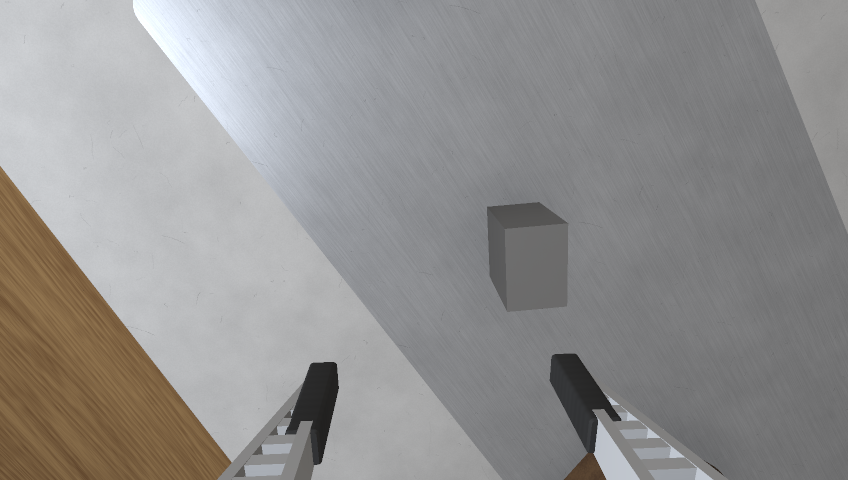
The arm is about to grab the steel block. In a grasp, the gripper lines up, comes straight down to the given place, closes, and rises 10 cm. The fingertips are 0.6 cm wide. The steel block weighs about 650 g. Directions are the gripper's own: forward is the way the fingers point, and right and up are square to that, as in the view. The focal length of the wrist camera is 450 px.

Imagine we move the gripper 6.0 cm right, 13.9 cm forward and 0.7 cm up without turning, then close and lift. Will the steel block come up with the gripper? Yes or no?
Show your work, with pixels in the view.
Open fingertips: (478, 219) and (579, 216)
Their height above the table: 2.9 cm
Way in: clear.
The fingers overlap it by 2.4 cm from their tips.
Width at the pads: 3.2 cm
Once gripped, the pads press on it head-on.
Weight: about 650 g
Center of mass: (524, 253), 2.3 cm horizontally from the middle of where it's gripped
The pads can hold that.
Answer: Yes
